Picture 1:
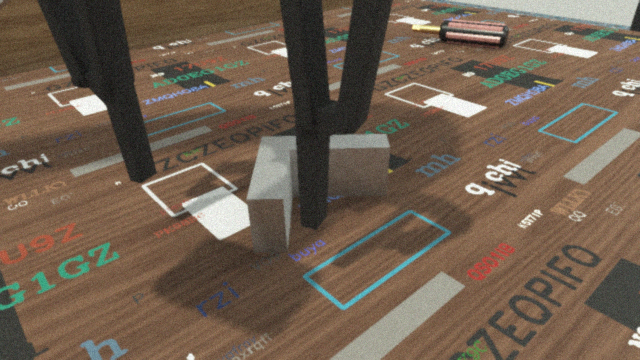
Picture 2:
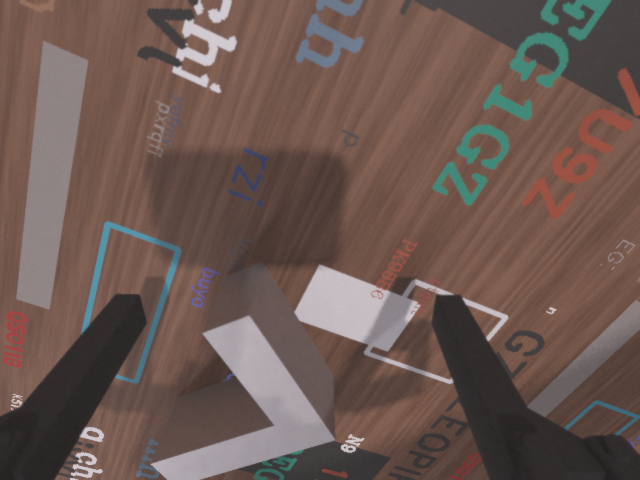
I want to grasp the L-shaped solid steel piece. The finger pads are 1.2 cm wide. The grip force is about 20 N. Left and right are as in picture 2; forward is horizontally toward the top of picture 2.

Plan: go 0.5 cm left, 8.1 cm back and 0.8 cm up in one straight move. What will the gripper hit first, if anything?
Nothing
